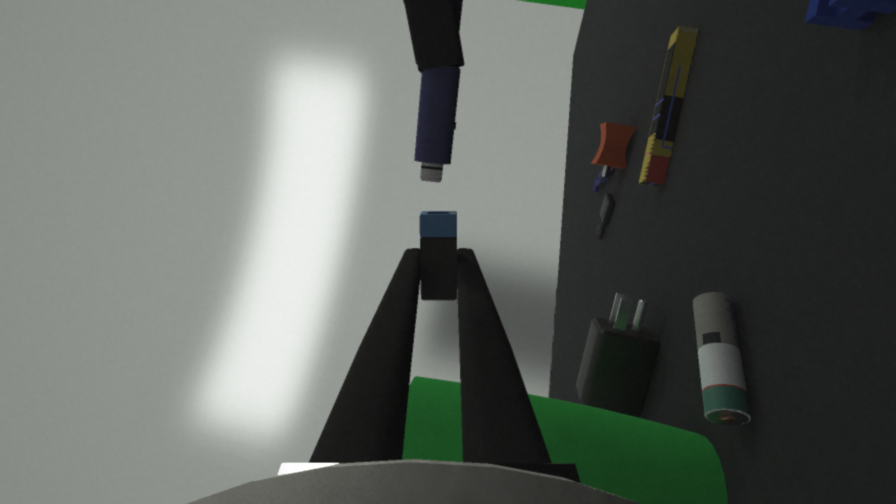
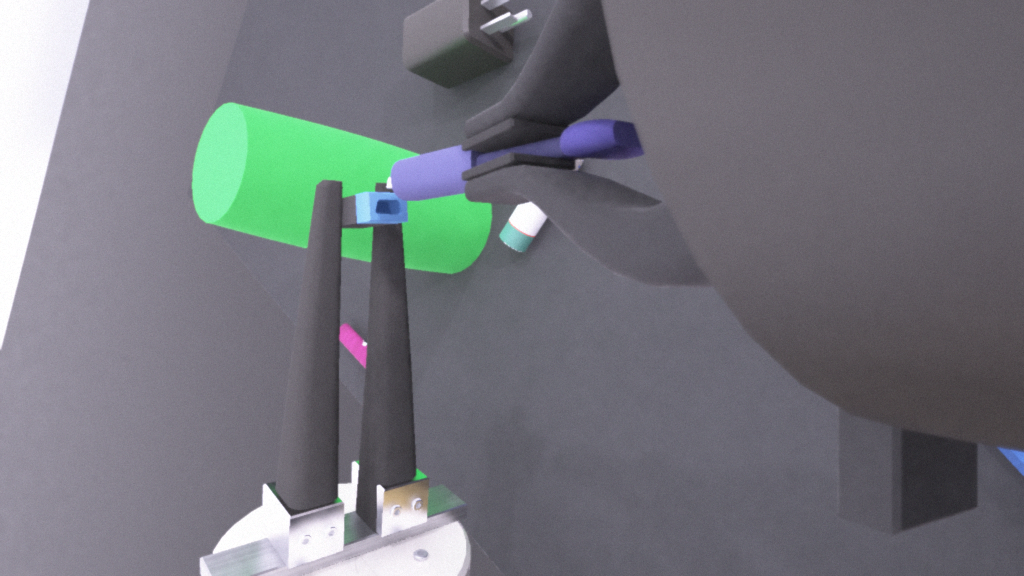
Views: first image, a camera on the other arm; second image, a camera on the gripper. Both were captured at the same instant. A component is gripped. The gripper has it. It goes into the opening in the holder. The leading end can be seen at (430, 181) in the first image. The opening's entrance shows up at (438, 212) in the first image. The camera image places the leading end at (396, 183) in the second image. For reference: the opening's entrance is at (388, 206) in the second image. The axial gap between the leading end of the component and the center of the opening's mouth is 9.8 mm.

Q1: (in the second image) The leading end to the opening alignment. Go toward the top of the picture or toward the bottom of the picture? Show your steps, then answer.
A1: Leading end at (396, 183), opening at (388, 206)
Gap along the axis ≈ 9.8 mm
Pushed straight in, it lands at (378, 187)
Its miss has a component of 20.9 px toward the top of the picture
Scale that way ≈ 3.7 px/mm
Offset = 20.9 / 3.7 = 5.6 mm
Answer: Down
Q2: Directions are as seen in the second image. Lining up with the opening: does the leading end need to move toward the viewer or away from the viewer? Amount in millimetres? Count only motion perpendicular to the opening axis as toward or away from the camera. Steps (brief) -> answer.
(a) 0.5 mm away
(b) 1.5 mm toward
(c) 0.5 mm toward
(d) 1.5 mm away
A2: The second image: leading end at (396, 183), opening at (388, 206)
The first image: leading end at (430, 181), opening at (438, 212)
Let g be the gap along the axis, d the offset away from the second image's camera, and s the offset downward in the second image
s ≈ -5.6 mm
In the second image it looks 3.2 mm out along the axis: 0.48 g + 0.88 d + 0.03 s = 3.2
In the first image it looks 10.6 mm out along the axis: 0.98 g + 0.04 d - 0.18 s = 10.6
Solving: g = 9.9 mm, d = -1.5 mm
Answer: d
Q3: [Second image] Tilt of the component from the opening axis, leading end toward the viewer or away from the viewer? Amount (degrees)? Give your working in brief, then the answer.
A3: Leading end at (396, 183)
50 mm back along its center line: (537, 154)
If it were straight, that would be at (519, 152)
The difference has a component of 19.0 px away from the viewer
At about 3.69 px/mm, that's 19.0 / 3.69 = 5.1 mm
Its rear end leans asin(5.1 / 50) = 6° that way, so its leading end points toward the viewer
Answer: Toward, 6°
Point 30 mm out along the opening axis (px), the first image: (438, 118)
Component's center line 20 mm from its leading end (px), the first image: (436, 119)
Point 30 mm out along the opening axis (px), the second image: (448, 195)
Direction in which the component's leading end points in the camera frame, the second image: [-0.71, 0.00, 0.70]
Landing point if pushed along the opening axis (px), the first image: (430, 210)
